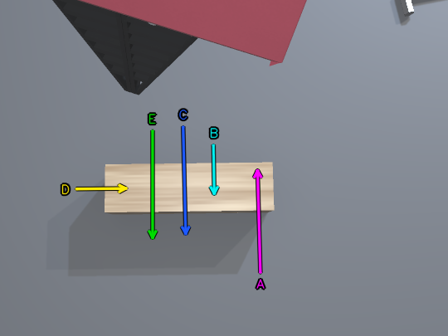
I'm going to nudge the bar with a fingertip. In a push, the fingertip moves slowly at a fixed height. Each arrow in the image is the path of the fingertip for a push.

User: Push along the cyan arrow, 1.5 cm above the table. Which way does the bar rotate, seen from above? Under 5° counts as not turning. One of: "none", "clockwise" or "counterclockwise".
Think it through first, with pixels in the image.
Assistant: The push goes from (213, 145) to (214, 193).
In the image, it goes mostly down.
The center of mass is at (189, 189).
The push's line passes right of the center of mass.
Pushing down, right of the center of mass, turns it clockwise.
Answer: clockwise
